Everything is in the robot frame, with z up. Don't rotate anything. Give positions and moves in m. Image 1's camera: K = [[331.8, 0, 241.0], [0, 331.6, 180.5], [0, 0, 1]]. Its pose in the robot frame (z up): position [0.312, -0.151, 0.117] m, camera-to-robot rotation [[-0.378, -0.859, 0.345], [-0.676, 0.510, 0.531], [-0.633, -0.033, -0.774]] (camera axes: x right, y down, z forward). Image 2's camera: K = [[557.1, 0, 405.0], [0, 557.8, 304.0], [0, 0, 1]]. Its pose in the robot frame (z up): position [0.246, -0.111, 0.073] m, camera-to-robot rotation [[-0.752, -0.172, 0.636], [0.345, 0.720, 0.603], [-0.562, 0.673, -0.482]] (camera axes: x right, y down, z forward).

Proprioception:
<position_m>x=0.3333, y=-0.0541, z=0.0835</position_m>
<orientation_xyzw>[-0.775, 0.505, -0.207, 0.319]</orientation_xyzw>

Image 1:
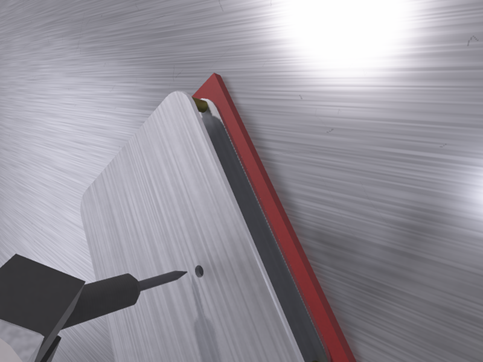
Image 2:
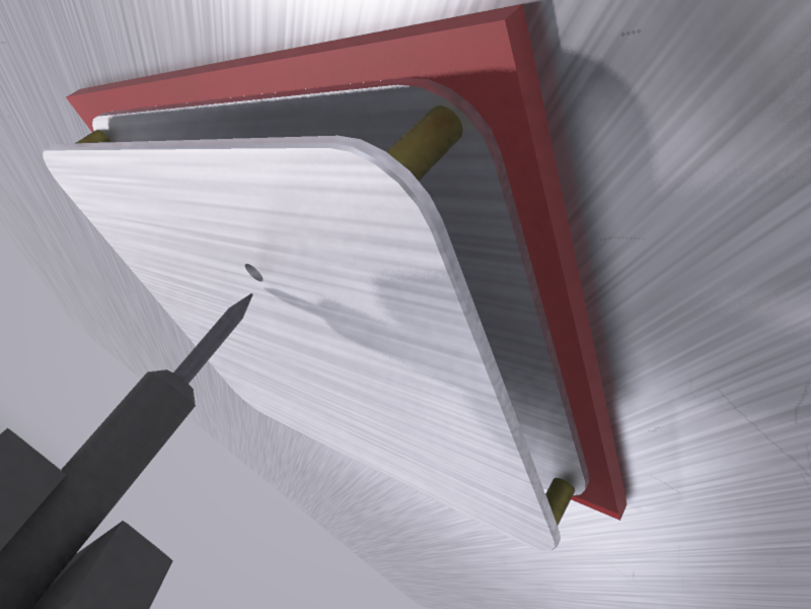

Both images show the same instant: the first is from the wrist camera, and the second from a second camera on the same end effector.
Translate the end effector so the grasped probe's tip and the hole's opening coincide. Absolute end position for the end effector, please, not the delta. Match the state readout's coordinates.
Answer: x=0.3317, y=-0.0579, z=0.0816
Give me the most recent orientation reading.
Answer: [-0.775, 0.505, -0.207, 0.319]
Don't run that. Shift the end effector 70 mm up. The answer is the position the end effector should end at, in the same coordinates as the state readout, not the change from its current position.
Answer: x=0.3333, y=-0.0541, z=0.1535
